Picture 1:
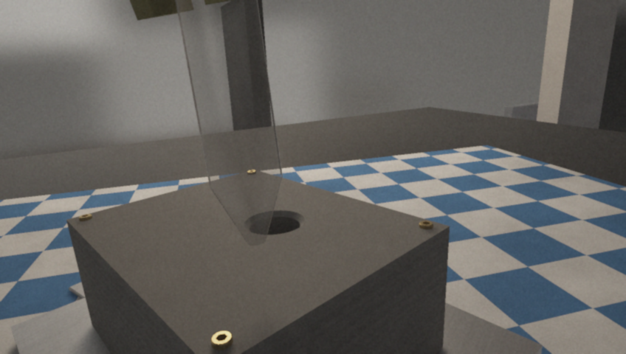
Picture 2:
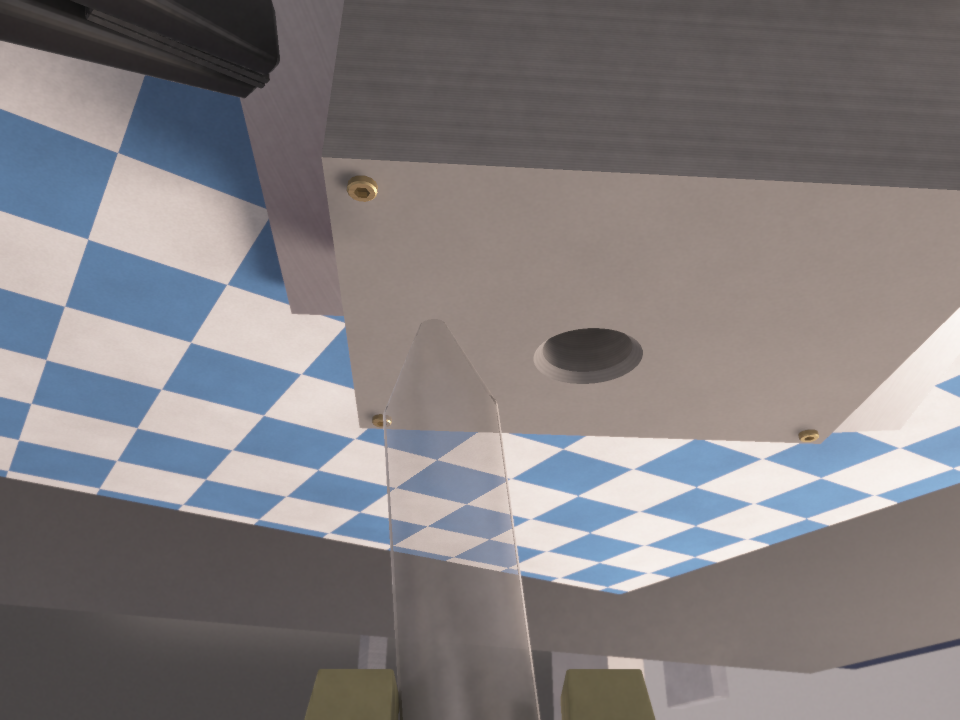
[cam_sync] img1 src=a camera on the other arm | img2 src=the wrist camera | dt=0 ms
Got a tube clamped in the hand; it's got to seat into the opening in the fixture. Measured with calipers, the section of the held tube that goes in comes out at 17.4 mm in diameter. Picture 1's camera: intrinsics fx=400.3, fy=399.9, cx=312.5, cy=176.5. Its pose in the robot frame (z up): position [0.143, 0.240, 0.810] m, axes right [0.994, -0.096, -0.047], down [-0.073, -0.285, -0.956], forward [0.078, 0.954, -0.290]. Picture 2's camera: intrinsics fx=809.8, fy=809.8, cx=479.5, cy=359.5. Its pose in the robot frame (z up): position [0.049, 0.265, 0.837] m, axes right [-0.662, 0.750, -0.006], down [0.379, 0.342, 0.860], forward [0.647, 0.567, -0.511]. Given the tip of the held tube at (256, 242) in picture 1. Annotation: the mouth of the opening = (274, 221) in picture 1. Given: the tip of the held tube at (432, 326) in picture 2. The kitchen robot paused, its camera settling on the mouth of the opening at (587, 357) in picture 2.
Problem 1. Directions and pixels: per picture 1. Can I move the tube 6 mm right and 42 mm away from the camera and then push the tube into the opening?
Not yet. Tilt the tube's rear end 4° right and 5° towards the camera, pivoting on its leading end. Then make that move, and push it straight in.
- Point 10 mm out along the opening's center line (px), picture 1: (272, 195)
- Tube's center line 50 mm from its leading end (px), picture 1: (222, 30)
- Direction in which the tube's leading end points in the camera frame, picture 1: [0.12, 0.97, 0.21]
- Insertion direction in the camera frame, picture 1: [0.05, 0.96, 0.29]
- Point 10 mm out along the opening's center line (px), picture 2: (591, 401)
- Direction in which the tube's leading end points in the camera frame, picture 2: [-0.11, -0.86, 0.50]
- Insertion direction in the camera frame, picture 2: [0.01, -0.86, 0.51]
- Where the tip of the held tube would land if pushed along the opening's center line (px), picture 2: (435, 263)
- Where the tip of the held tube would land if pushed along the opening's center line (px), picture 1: (261, 287)
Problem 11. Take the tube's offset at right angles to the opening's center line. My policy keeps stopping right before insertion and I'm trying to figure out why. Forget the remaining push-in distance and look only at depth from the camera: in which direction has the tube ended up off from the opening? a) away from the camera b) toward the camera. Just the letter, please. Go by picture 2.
b
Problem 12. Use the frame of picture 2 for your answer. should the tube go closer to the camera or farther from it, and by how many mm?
farther from the camera, 32 mm
